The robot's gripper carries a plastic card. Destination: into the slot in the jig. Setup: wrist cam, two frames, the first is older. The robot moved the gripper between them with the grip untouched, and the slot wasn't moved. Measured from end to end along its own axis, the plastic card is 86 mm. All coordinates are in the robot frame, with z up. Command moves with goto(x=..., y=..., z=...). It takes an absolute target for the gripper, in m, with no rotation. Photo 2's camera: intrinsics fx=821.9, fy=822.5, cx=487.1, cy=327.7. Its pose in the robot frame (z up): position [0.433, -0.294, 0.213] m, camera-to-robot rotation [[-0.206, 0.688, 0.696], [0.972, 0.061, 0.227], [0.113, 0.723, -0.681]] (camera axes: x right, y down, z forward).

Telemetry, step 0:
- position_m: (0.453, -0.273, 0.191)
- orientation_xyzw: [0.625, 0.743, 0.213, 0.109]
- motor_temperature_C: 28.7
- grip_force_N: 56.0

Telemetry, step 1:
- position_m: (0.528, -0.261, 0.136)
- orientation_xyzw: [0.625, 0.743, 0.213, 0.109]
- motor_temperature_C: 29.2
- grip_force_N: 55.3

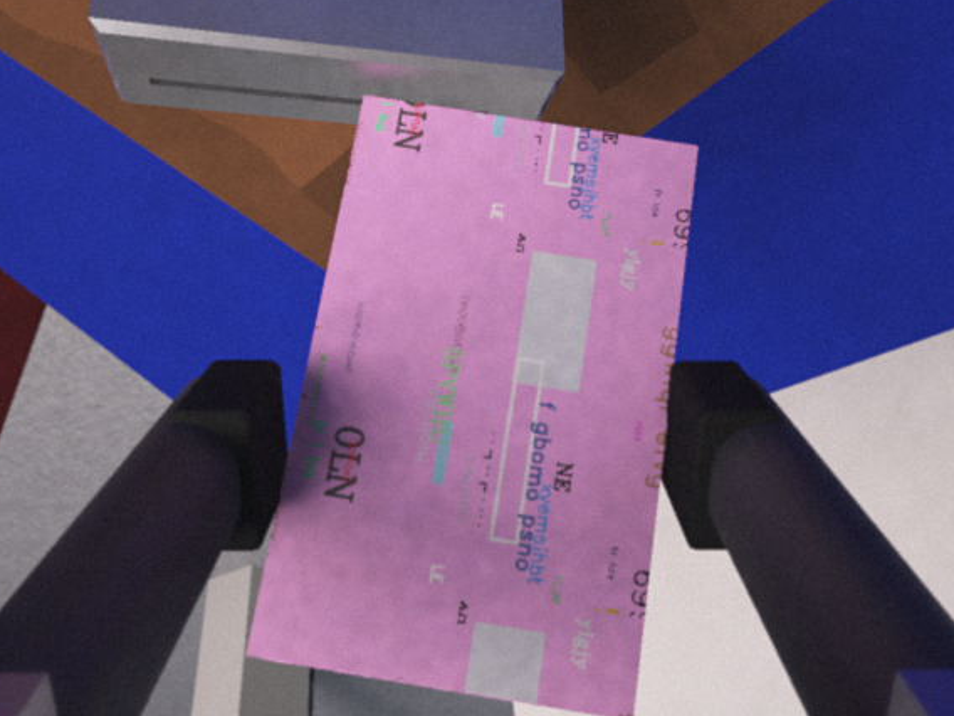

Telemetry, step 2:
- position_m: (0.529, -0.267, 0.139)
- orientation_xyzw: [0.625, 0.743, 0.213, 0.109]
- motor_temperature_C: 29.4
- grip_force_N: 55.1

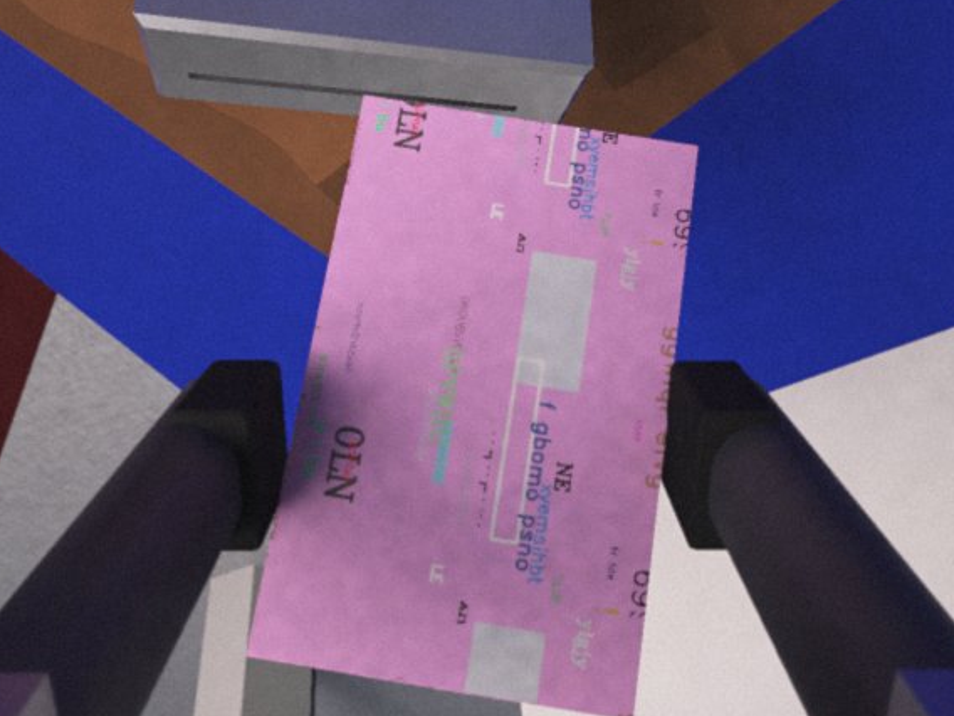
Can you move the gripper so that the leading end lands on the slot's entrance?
goto(x=0.536, y=-0.293, z=0.126)

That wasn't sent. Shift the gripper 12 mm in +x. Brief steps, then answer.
Now at (0.529, -0.267, 0.139)
Move by (0.012, 0.000, 0.000)
x: 0.529 + 0.012 = 0.541
y: -0.267 + 0.000 = -0.267
z: 0.139 + 0.000 = 0.139
=> goto(x=0.541, y=-0.267, z=0.139)
